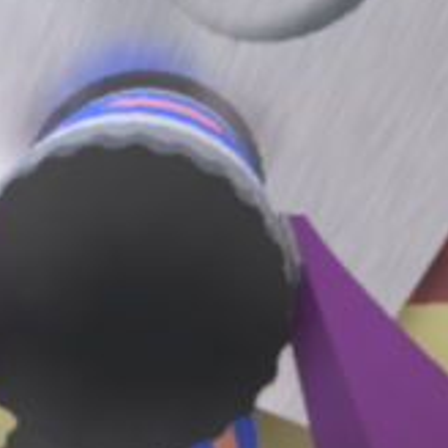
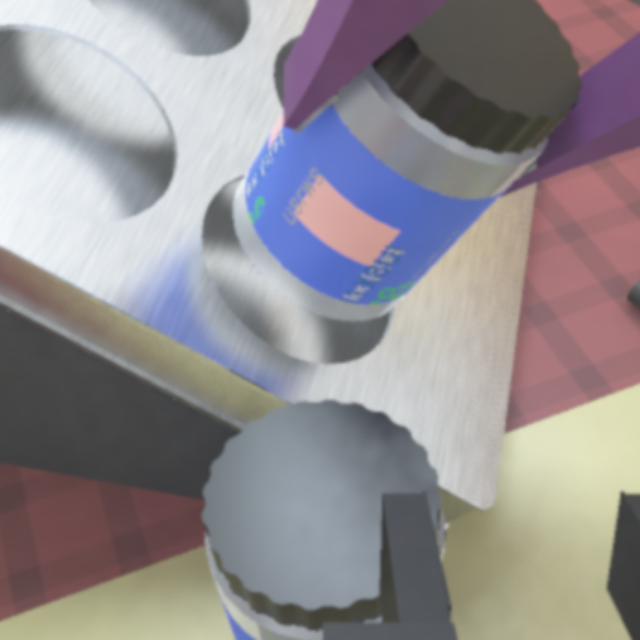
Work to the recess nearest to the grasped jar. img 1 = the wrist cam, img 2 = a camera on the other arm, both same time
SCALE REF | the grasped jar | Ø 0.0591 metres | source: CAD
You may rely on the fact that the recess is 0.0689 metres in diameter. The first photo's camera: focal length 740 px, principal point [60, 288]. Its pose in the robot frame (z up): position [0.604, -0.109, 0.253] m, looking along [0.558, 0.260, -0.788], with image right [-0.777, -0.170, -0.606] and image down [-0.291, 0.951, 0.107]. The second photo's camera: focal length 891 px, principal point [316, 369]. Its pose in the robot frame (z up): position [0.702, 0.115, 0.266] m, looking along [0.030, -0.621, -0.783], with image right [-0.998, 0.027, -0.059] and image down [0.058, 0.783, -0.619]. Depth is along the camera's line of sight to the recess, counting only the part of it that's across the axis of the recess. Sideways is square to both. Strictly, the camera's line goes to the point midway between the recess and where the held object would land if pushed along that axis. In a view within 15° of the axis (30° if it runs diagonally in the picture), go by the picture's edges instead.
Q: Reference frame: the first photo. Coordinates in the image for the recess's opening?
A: [142, 195]

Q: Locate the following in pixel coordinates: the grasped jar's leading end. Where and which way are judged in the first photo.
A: [142, 201]

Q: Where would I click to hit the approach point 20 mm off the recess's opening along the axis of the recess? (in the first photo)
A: [142, 216]

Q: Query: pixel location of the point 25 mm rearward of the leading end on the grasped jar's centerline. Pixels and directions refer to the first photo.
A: [137, 224]

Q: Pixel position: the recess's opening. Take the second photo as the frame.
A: [303, 264]

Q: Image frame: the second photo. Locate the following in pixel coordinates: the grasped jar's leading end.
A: [321, 241]

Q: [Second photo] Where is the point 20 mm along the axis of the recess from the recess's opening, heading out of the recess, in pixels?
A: [337, 229]

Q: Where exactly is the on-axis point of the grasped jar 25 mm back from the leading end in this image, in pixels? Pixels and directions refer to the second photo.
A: [361, 188]

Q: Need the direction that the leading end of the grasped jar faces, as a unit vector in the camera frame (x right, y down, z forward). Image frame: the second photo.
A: [-0.45, 0.49, 0.75]

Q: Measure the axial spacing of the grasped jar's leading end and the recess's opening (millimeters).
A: 11 mm

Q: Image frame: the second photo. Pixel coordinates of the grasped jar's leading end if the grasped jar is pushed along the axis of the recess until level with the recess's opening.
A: [303, 260]

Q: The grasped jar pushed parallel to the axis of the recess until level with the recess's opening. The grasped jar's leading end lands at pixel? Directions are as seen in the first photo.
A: [142, 190]

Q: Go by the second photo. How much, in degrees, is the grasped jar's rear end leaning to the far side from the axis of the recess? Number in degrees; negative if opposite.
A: 1

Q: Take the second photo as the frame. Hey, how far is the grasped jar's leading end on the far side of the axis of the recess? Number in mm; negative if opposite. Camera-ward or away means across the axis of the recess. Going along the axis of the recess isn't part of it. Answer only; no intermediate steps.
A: 1
